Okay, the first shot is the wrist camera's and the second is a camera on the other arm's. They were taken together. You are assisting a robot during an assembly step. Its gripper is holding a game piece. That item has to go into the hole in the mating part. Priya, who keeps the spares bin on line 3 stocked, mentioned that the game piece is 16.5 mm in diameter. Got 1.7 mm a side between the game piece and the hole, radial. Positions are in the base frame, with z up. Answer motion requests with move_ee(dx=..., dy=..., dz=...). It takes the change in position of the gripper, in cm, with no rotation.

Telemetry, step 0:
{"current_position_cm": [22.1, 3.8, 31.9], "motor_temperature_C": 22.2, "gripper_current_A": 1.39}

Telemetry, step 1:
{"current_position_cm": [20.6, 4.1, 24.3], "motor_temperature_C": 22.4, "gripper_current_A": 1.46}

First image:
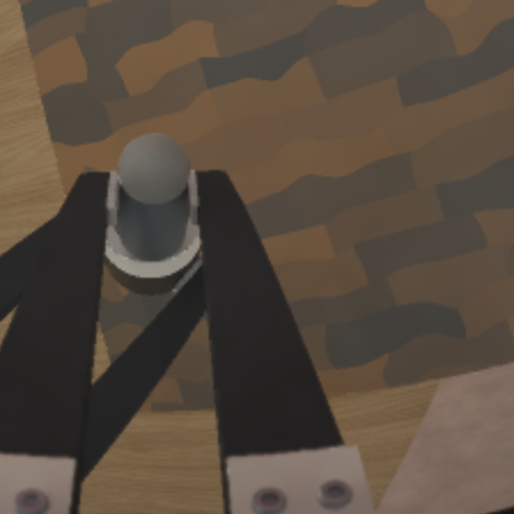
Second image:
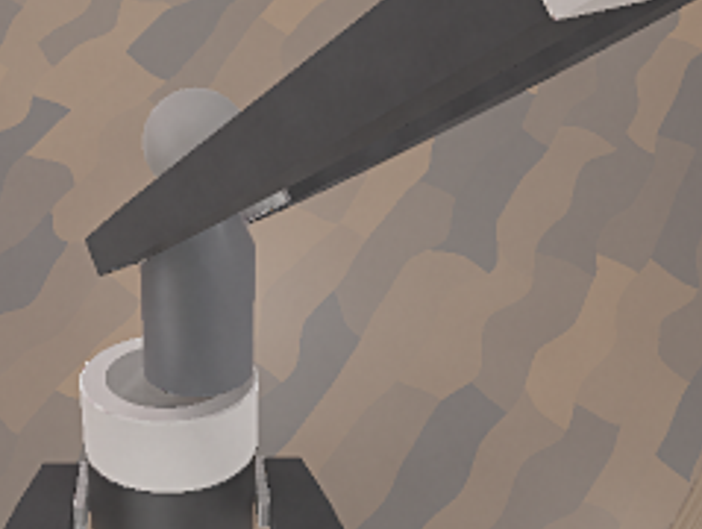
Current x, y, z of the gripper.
[20.6, 4.1, 24.3]
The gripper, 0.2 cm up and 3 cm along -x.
move_ee(dx=-3.0, dy=0.0, dz=0.2)
